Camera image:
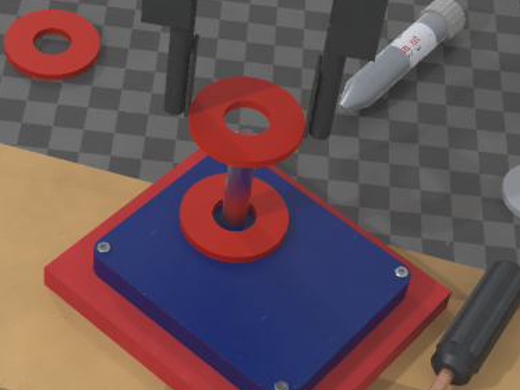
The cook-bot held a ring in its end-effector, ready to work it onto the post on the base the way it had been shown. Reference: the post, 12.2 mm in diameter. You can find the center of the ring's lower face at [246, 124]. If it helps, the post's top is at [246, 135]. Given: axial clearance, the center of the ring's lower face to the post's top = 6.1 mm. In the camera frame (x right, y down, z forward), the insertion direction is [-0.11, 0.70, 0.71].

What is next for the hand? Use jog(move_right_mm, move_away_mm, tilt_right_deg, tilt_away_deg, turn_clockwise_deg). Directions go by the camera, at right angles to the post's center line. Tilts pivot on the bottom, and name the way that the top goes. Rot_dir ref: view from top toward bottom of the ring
jog(0.6, -0.6, 0, 0, 0)
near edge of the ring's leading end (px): [239, 167]
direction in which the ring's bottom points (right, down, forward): [-0.11, 0.70, 0.71]
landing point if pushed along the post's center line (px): [244, 134]
